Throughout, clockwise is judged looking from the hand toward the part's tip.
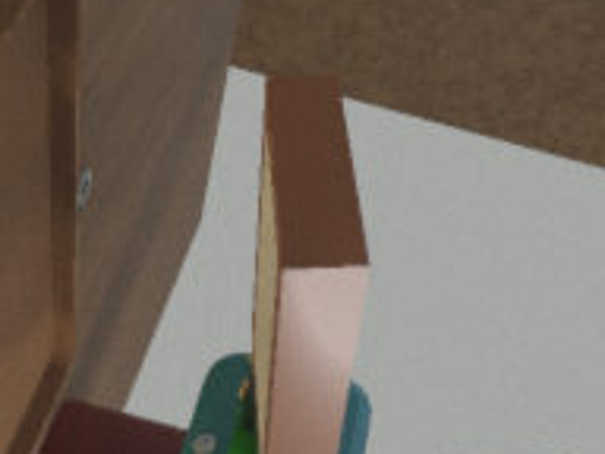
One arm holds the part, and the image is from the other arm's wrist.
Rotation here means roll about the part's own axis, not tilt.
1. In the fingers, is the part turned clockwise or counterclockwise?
Clockwise
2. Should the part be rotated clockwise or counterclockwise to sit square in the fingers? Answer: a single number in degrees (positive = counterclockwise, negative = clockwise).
17
